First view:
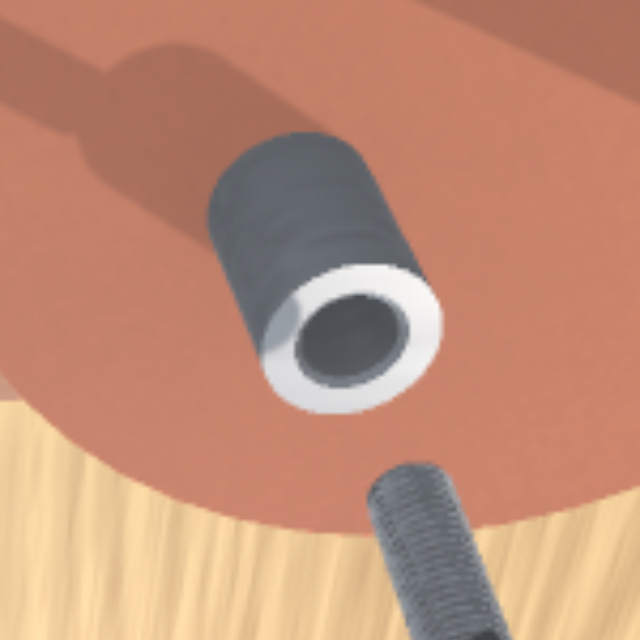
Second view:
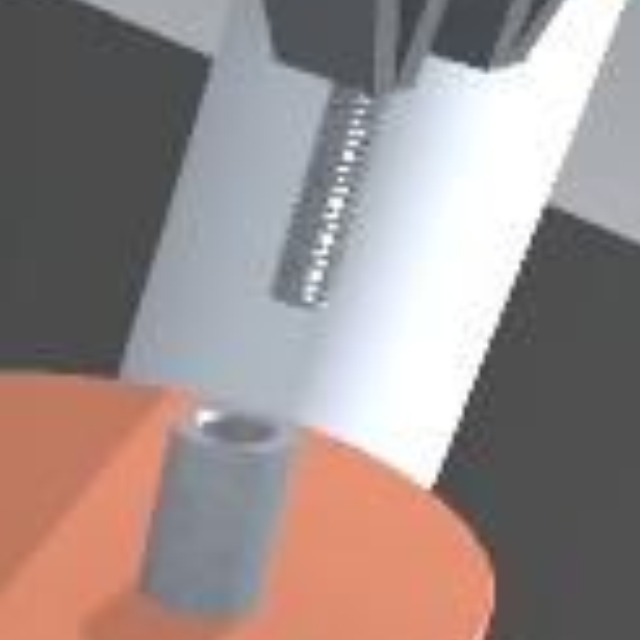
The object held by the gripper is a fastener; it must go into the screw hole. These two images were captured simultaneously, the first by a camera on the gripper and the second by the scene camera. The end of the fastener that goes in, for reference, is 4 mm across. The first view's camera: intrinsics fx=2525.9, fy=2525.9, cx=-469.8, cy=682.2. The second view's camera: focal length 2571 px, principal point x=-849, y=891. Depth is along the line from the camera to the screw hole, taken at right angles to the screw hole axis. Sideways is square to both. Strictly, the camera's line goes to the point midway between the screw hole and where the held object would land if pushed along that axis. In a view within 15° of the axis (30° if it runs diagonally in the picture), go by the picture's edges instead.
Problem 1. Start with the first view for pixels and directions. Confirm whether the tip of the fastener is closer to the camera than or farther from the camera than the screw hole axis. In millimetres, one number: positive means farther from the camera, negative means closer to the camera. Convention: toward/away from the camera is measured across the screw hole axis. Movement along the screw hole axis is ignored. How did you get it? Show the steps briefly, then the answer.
The first view: tip at x=408, y=492, screw hole at x=351, y=340
The second view: tip at x=298, y=297, screw hole at x=236, y=426
Let g be the gap along the axis, d the offset away from the first view's camera, and s the offset to the right in the first view
s ≈ -0.5 mm
In the first view it looks 7.5 mm out along the axis: 0.6 g + 0.8 d = 7.5
In the second view it looks 9.1 mm out along the axis: 0.92 g + 0.28 d + 0.28 s = 9.1
Solving: g = 9.3 mm, d = 2.4 mm
=> +2.4
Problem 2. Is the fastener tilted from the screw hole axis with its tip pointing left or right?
Right
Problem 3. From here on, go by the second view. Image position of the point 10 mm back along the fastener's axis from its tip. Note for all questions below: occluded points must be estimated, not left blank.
x=342, y=156
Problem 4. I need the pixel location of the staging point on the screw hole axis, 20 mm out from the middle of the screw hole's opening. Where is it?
x=299, y=147
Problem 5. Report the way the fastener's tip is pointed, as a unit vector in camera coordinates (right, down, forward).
[-0.02, 0.80, 0.60]
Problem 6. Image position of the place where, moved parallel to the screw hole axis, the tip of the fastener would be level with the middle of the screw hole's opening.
x=269, y=423
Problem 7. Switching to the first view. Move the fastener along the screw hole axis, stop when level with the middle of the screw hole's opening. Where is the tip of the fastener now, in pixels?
x=358, y=381
